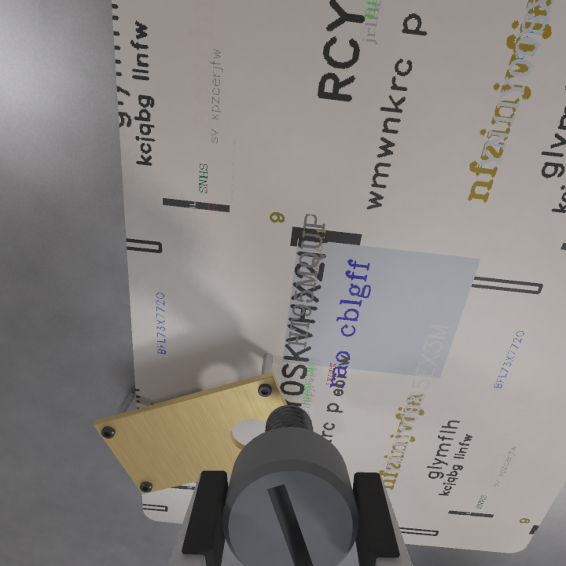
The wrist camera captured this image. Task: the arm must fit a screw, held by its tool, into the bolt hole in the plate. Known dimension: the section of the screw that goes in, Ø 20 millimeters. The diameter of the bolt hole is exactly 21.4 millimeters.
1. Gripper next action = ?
Swing the screw's tail end 15 deg away from the camera, pivoting on its tip. Shift the screw 15.4 mm left and 20.8 mm away from the camera. Then slide it straight in.
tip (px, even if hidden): (288,425)
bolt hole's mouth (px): (253,436)
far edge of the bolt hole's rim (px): (252,452)
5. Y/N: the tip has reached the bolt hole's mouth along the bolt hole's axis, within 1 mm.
no
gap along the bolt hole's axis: 13.4 mm
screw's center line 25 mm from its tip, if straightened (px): (288,478)
